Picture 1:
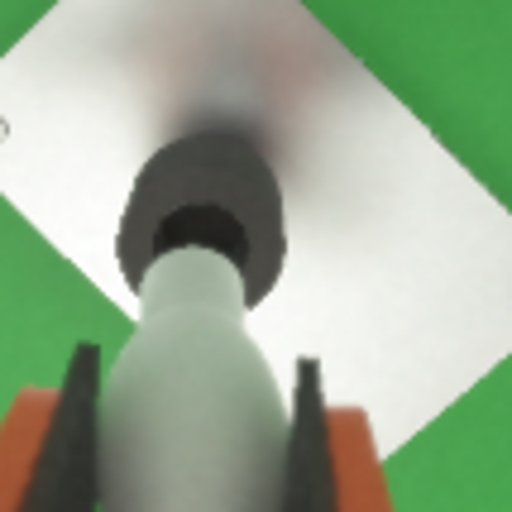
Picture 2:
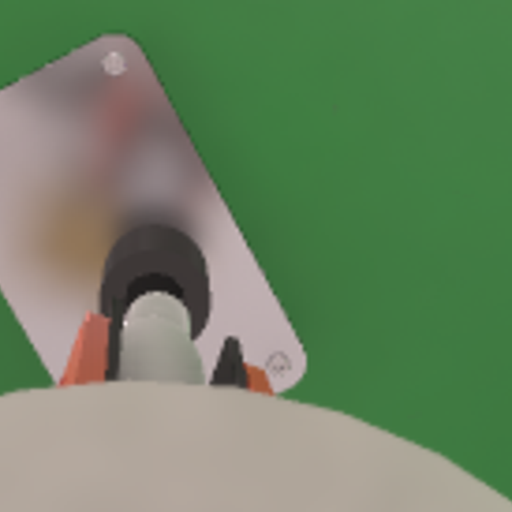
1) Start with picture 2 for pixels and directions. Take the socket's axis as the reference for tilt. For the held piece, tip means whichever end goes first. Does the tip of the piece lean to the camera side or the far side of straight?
It leans to the far side, by 4°.
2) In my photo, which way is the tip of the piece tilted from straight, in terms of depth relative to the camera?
Away from the camera
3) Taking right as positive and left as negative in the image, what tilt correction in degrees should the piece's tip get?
-2°
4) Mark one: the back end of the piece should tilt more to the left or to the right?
right
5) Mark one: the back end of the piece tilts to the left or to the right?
left
